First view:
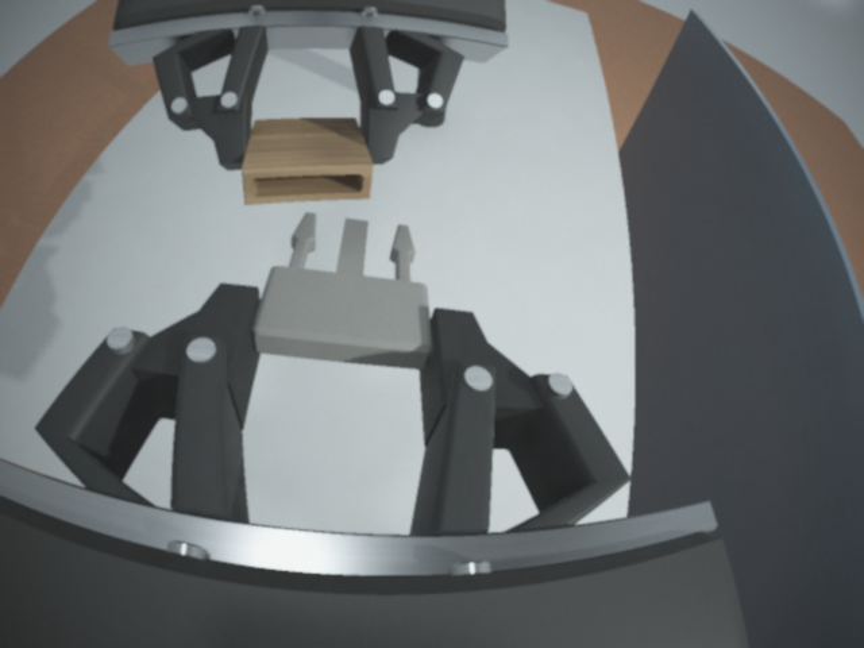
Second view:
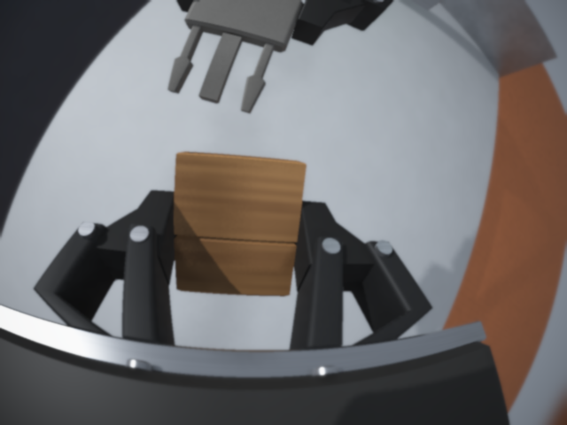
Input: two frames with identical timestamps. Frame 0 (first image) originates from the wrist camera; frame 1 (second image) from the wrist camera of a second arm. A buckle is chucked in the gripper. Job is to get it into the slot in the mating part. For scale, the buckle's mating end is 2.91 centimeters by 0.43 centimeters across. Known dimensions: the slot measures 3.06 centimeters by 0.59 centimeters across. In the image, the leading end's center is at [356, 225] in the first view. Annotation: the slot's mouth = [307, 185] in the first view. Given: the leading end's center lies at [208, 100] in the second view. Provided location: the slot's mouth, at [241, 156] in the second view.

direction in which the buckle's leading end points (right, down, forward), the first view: [-0.07, -0.73, 0.68]
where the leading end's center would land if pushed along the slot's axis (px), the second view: [203, 152]
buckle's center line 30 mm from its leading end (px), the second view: [242, 14]
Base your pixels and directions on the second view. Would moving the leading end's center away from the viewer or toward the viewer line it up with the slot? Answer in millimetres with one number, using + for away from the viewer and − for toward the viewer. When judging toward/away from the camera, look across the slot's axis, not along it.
-4
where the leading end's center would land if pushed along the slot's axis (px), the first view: [348, 194]
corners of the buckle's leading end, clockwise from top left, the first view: [305, 211], [409, 225], [406, 239], [304, 226]
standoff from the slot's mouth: 16 mm
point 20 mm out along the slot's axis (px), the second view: [249, 87]
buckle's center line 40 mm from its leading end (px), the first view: [340, 351]
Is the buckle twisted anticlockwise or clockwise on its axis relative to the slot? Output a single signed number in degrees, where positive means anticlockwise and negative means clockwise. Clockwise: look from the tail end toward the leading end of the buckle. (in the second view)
-3
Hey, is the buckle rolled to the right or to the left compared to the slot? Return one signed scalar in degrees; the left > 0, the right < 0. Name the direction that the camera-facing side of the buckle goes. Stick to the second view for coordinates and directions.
+3
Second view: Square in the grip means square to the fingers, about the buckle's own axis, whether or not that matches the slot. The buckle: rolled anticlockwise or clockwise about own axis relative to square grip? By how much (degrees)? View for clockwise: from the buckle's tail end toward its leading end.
0 degrees
